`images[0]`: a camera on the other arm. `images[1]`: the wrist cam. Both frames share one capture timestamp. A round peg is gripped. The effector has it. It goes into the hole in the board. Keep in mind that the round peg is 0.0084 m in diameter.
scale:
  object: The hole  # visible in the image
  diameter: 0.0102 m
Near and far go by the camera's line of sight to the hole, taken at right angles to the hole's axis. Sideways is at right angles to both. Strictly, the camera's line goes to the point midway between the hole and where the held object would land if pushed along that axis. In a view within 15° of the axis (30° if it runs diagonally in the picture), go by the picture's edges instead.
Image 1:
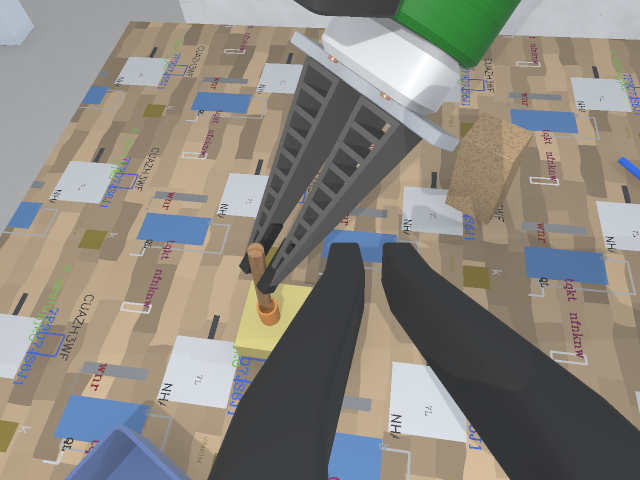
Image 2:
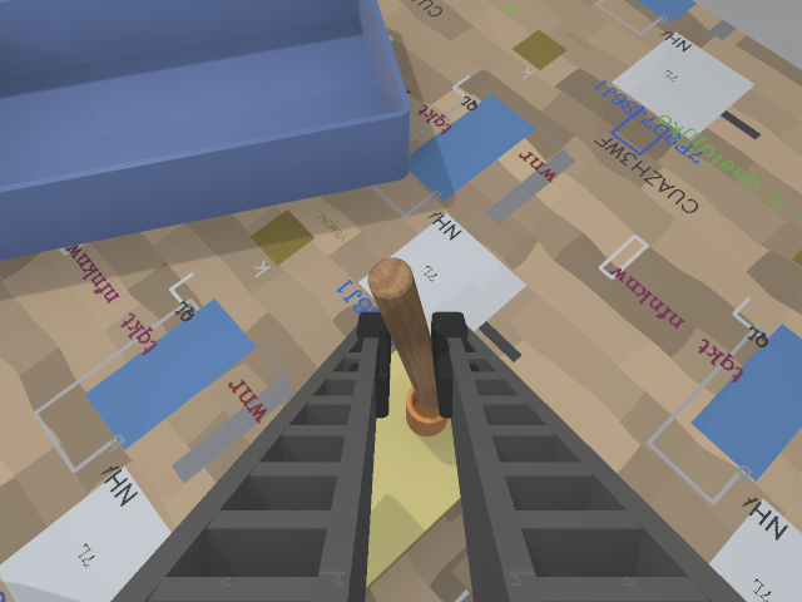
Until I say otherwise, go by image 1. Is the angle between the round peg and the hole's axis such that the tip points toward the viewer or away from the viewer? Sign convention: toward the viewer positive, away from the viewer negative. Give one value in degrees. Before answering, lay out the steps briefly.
If it were straight, the round peg would be seen about 28° from end-on
It's seen about 20° from end-on
Its back end leans 28 - 20 = 8° toward the viewer, so its tip points away from the viewer
Final answer: -8
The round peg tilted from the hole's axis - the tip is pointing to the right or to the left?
left
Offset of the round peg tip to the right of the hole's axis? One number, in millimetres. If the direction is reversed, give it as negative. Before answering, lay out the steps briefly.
Tip at x=264, y=300, hole at x=266, y=305
Gap along the axis ≈ 6.3 mm
Pushed straight in, it lands at x=266, y=305
Its miss has a component of 0.3 px to the left
Scale that way ≈ 1.56 px/mm
Offset = 0.3 / 1.56 = 0.2 mm
Final answer: -0.2
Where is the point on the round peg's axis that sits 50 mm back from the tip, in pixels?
x=259, y=269
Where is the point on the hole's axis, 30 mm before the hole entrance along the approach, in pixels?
x=259, y=284
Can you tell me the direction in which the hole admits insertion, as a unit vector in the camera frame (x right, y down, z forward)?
[0.06, 0.54, 0.84]
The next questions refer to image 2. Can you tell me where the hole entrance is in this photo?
x=429, y=400
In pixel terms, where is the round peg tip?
x=432, y=394
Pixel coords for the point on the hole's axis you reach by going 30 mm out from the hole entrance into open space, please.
x=433, y=367
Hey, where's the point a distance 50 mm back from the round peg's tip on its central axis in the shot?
x=408, y=329
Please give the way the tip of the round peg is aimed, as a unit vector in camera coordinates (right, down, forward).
[0.15, 0.42, 0.90]
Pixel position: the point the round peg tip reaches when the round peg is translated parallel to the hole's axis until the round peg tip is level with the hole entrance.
x=431, y=400
